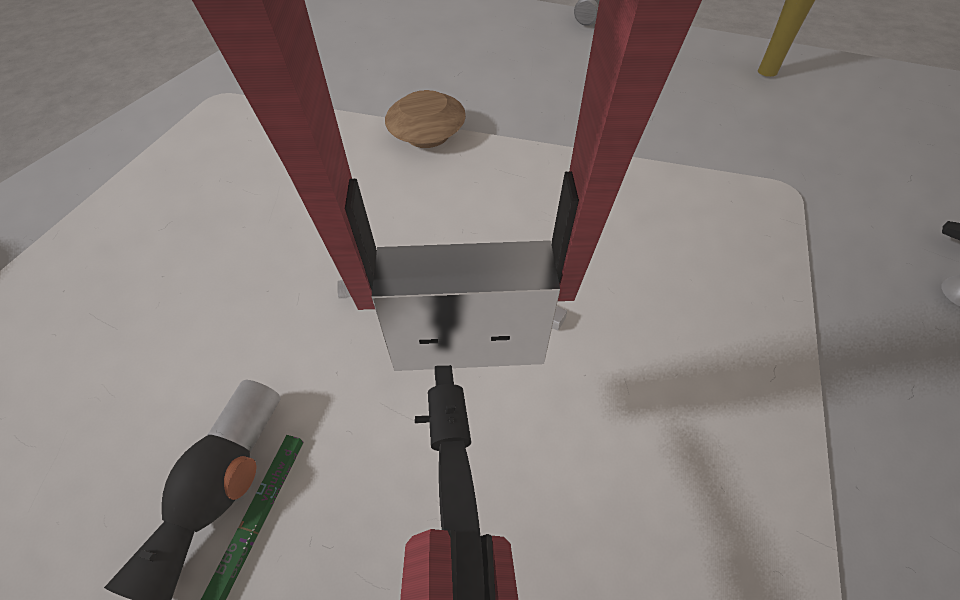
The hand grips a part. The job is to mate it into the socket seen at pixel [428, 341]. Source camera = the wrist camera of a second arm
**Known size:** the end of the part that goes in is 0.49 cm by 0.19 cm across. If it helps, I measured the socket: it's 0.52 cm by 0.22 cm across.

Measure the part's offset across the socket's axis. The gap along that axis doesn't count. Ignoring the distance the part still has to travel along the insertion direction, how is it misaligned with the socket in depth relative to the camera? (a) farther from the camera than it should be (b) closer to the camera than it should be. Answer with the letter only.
a
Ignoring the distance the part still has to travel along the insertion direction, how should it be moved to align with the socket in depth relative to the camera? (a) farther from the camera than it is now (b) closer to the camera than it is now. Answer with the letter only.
b
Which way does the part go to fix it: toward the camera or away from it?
Toward the camera, 9 mm.
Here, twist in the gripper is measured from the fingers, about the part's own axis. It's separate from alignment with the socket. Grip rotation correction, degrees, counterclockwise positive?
-29°
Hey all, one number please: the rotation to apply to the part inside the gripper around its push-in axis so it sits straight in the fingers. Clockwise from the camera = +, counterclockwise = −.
29°
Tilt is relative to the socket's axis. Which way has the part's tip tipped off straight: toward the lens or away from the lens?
Away from the lens, by 4°.
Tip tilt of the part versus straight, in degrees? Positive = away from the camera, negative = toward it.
+4°
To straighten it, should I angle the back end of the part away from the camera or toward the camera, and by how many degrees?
Away from the camera, 4 degrees
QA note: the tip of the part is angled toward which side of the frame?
Left
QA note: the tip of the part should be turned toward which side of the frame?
Right
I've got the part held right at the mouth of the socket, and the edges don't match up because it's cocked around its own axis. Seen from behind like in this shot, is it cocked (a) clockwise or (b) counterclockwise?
a
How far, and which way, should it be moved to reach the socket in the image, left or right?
4 mm left
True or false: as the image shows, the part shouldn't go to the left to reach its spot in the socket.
False
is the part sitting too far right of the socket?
yes
